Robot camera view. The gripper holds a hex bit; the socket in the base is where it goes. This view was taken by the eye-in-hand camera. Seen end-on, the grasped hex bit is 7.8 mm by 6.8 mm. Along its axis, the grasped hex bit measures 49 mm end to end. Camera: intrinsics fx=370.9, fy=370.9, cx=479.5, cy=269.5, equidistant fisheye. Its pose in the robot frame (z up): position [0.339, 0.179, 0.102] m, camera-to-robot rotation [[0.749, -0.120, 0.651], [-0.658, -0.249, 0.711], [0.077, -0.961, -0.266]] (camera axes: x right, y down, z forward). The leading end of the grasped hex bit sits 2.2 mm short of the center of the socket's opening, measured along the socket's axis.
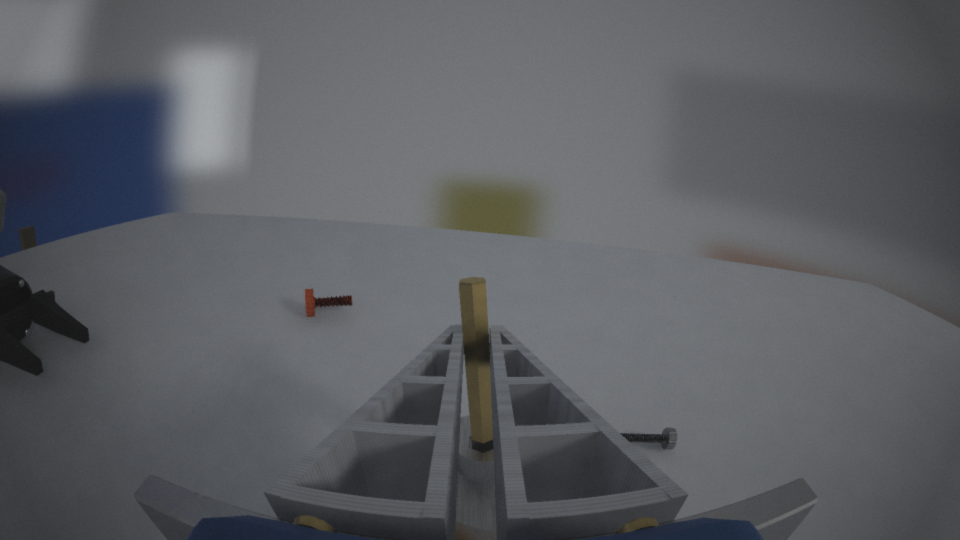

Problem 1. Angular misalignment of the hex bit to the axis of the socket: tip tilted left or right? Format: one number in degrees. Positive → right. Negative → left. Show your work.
Tip at (483,436)
30 mm back along its center line: (476,348)
If it were straight, that would be at (481,351)
The difference has a component of 4.2 px left
At about 3.75 px/mm, that's 4.2 / 3.75 = 1.1 mm
Its tail end leans asin(1.1 / 30) = 2° that way, so its tip points right
Final answer: 2
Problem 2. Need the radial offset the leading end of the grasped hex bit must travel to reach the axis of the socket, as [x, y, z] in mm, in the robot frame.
[0.0, 0.0, 0.0]
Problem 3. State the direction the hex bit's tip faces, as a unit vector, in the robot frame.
[0.07, -0.13, -0.99]
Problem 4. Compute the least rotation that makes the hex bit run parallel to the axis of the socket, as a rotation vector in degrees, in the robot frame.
[4, 0, 0]
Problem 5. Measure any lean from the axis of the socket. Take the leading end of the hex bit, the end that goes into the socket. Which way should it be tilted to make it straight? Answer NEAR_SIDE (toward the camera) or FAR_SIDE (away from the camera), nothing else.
FAR_SIDE
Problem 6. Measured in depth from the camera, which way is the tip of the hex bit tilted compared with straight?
Toward the camera
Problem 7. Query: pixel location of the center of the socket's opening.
(483,442)
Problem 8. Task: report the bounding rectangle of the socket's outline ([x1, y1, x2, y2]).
[471, 433, 495, 450]
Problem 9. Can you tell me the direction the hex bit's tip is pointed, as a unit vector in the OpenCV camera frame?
[0.06, 0.97, 0.22]
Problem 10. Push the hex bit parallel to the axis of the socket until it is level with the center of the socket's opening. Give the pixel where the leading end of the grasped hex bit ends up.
(483,441)
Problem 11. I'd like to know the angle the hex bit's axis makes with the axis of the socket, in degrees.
4 degrees
